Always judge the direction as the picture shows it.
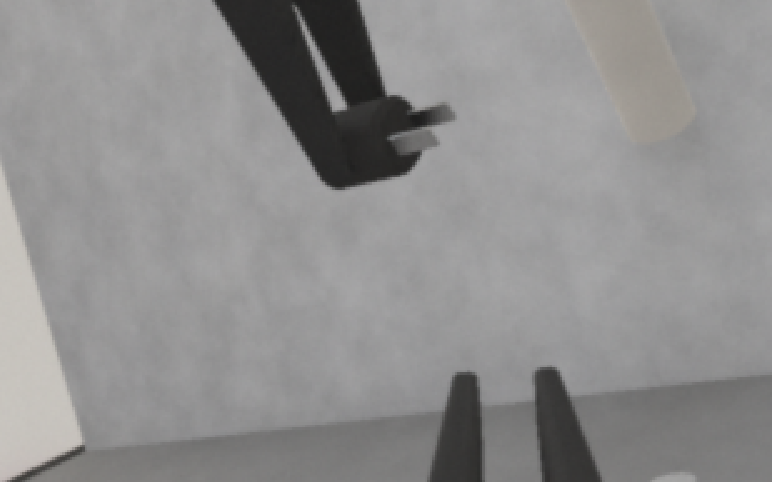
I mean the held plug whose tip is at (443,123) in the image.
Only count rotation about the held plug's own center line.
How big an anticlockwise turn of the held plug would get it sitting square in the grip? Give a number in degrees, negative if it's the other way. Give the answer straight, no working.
-16.3
